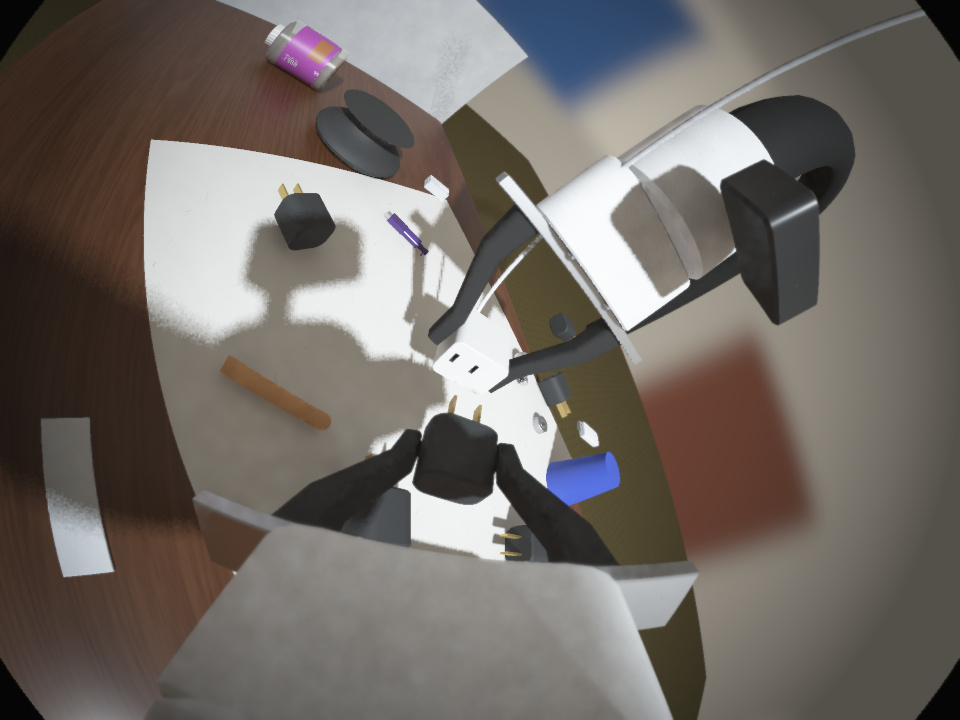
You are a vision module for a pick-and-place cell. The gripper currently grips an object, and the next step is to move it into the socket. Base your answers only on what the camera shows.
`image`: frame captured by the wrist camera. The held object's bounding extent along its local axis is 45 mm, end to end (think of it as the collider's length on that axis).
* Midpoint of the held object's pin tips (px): (465, 403)
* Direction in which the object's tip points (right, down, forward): [0.10, -0.69, 0.71]
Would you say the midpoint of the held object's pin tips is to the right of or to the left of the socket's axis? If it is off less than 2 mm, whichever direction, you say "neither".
Right
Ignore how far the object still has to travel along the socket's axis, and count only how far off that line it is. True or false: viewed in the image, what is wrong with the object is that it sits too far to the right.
True
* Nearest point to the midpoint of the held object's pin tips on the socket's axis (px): (456, 404)
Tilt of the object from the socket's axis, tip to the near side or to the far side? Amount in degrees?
Far side, 1 deg
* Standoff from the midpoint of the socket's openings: 27.3 mm
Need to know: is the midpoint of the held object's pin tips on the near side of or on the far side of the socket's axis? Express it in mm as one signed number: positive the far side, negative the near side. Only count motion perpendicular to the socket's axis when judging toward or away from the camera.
-2.6
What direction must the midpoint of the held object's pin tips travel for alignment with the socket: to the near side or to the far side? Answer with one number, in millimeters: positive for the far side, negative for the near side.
2.6
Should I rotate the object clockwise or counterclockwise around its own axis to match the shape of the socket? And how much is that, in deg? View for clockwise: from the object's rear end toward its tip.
Clockwise, 11 deg
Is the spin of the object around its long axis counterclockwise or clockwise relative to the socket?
Counterclockwise
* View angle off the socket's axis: 47 deg
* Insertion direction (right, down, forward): [0.10, -0.71, 0.70]
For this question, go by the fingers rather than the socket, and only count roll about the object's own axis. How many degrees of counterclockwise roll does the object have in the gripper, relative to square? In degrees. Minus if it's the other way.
-19
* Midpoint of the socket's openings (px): (464, 363)
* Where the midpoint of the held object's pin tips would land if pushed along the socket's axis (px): (472, 361)
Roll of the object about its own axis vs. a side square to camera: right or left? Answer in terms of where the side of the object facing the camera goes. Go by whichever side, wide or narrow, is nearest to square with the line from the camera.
Right
